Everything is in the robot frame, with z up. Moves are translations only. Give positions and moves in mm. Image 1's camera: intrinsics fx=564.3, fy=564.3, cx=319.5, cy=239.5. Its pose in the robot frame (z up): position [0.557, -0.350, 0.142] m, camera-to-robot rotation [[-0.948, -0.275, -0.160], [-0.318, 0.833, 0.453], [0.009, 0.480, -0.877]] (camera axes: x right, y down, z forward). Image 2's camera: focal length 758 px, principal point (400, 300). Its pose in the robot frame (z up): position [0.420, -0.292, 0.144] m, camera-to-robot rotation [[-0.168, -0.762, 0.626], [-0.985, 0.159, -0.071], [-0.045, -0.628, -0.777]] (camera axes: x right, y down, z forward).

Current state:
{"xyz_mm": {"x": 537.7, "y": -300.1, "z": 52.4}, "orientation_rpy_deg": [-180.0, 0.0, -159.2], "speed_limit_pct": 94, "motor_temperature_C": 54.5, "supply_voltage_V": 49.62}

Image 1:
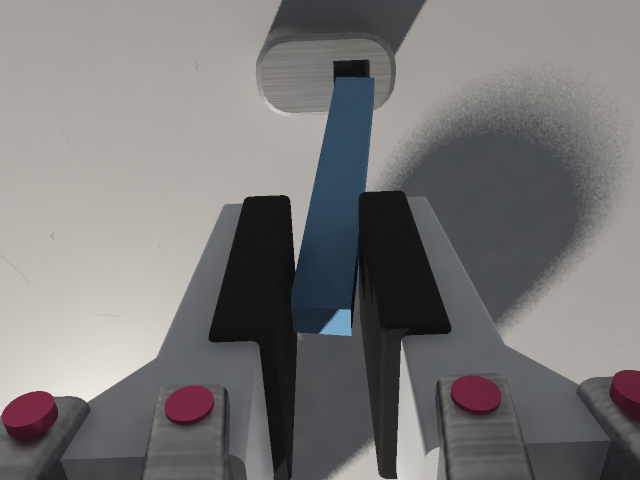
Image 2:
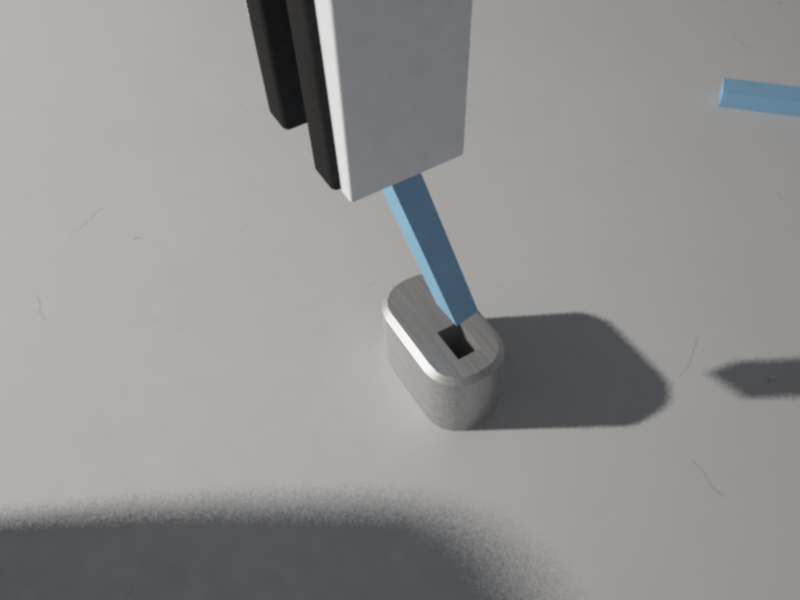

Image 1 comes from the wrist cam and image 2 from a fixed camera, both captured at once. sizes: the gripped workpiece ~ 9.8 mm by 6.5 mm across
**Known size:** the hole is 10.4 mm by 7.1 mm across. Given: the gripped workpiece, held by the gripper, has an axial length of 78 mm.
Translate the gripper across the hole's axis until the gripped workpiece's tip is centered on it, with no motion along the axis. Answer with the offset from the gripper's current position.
{"x": 0.3, "y": -0.8, "z": 0.0}
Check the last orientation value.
[-180.0, 0.0, -159.2]
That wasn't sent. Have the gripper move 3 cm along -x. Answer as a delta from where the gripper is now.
{"x": -30.0, "y": 0.0, "z": 0.0}
